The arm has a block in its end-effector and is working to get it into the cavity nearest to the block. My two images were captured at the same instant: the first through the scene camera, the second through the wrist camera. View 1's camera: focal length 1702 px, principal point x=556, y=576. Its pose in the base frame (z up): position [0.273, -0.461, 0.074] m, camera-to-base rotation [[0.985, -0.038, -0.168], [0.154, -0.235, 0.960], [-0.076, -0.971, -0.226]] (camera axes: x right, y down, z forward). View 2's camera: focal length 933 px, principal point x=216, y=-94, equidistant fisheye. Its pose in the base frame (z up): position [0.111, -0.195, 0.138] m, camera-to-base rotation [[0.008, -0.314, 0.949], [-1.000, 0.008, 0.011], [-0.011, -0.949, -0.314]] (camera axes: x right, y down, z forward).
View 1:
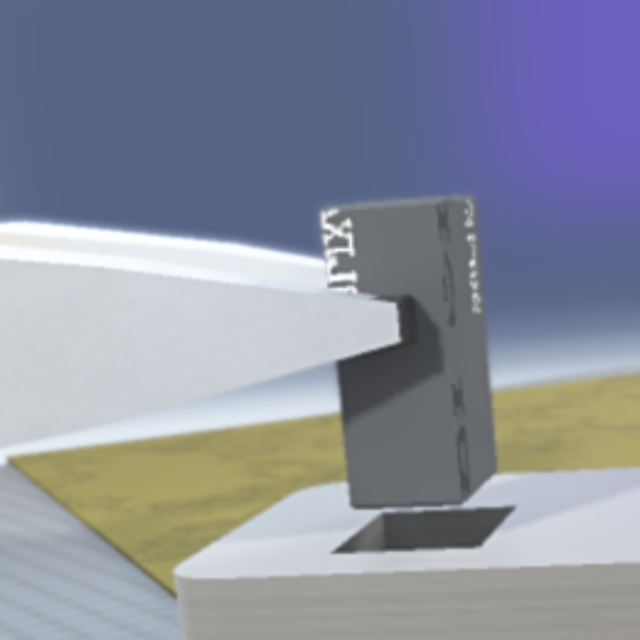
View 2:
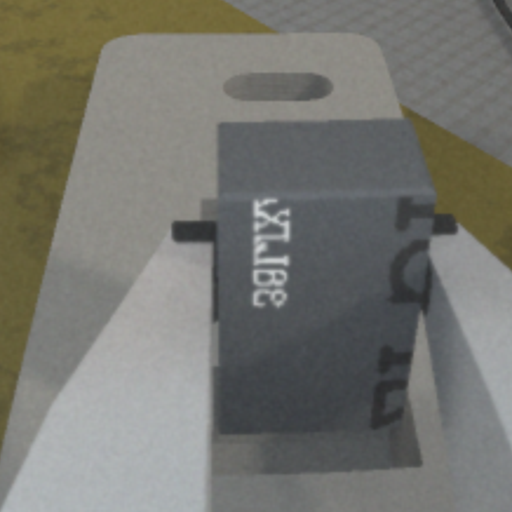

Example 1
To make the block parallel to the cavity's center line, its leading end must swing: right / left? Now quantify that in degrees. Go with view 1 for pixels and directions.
0 degrees
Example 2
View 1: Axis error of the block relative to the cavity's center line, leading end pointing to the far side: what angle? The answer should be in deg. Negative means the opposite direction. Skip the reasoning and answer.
0
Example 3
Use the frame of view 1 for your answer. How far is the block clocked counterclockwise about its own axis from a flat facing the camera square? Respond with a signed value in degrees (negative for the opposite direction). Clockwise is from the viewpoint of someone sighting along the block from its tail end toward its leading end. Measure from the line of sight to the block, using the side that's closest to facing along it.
-14
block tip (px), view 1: x=427, y=492
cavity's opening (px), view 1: x=427, y=528
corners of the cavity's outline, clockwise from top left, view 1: x=328, y=554, x=382, y=511, x=518, y=505, x=479, y=548
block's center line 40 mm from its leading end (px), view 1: x=403, y=231
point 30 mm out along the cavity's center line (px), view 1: x=409, y=336
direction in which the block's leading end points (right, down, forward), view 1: [0.07, 0.97, 0.23]
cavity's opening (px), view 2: x=311, y=416
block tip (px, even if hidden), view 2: x=306, y=392
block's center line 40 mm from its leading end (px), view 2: x=320, y=183
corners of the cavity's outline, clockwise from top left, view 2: x=210, y=366, x=401, y=360, x=423, y=466, x=208, y=475
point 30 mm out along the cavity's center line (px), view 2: x=322, y=276
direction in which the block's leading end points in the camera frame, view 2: [0.01, 0.95, 0.31]
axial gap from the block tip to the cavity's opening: 5.6 mm
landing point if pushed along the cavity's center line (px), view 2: x=305, y=415
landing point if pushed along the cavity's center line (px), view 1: x=430, y=527
